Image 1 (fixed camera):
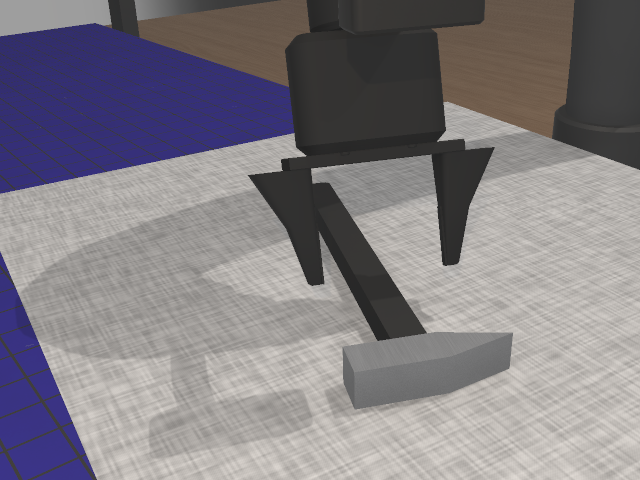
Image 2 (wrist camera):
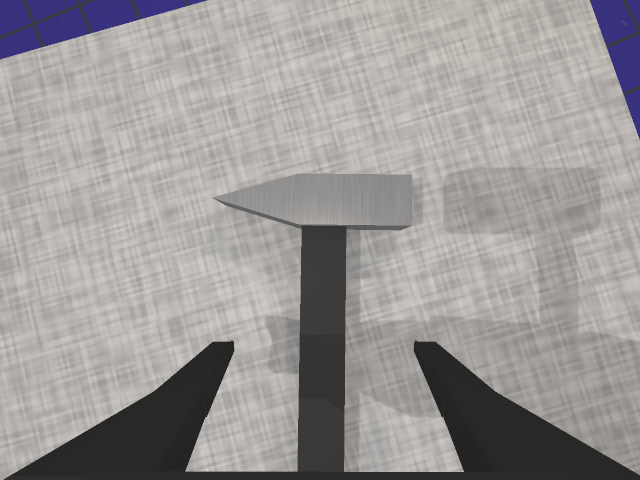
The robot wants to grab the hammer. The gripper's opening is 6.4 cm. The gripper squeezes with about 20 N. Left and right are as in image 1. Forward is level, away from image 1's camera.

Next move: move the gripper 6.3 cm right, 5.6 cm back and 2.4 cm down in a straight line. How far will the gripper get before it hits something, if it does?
About 4.8 cm
